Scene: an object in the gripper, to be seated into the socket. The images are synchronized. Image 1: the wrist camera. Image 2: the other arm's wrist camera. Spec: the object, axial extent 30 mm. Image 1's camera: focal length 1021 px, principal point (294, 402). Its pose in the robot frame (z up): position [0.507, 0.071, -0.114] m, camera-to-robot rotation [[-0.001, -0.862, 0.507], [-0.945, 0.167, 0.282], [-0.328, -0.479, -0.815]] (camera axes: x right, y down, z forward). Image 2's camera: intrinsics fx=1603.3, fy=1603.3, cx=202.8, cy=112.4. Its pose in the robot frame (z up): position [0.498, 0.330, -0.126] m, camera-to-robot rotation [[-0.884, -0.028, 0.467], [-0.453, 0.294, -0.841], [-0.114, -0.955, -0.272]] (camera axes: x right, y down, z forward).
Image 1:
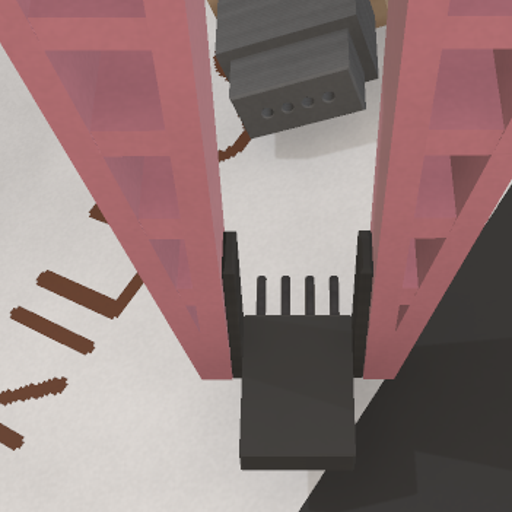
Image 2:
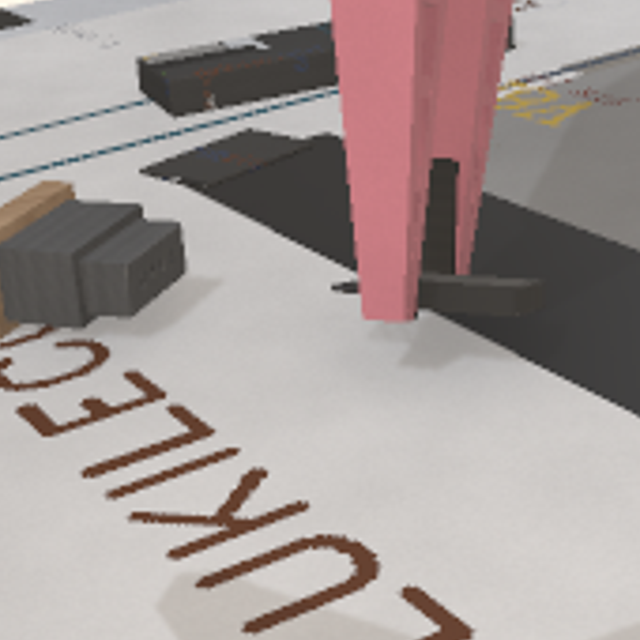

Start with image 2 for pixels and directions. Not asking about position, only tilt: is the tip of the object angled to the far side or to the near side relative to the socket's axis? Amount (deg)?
0°
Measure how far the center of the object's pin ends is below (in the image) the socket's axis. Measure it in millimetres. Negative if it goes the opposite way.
0
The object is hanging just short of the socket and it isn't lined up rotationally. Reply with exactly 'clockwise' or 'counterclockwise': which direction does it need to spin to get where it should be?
counterclockwise
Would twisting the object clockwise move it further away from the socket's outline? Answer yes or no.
Yes
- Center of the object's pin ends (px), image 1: (297, 278)
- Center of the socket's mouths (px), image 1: (298, 105)
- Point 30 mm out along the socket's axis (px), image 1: (298, 250)
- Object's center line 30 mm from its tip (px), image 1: (297, 460)
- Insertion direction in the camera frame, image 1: [0.00, -0.86, 0.51]
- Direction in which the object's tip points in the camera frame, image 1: [0.00, -0.86, 0.52]
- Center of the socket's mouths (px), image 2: (158, 268)
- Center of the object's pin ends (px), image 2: (346, 285)
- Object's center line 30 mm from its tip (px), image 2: (527, 298)
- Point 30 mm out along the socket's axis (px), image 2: (317, 282)
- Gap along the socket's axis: 35 mm
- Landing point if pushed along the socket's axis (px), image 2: (157, 269)
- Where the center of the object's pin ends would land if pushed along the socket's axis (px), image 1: (297, 105)
